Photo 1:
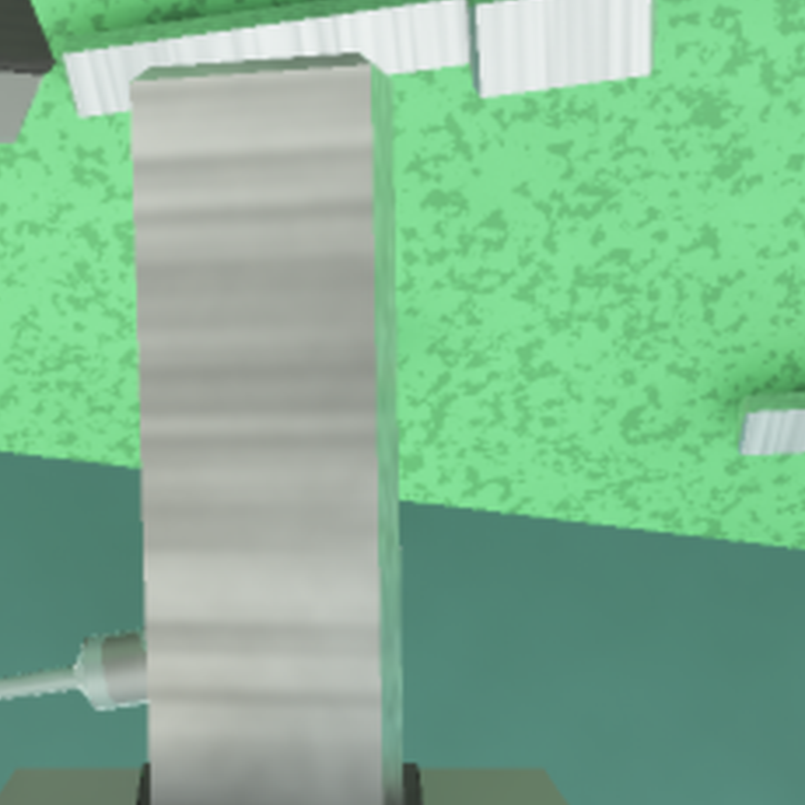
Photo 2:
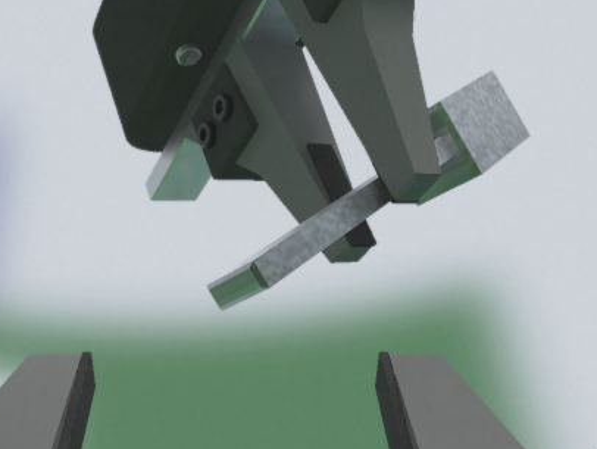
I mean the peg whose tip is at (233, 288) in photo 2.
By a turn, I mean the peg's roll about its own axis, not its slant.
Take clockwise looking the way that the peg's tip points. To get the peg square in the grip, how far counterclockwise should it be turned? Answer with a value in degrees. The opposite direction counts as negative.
-16

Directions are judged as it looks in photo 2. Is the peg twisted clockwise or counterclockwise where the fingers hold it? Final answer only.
Clockwise

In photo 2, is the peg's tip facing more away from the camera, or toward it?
Toward

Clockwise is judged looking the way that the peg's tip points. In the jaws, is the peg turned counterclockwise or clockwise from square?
Counterclockwise
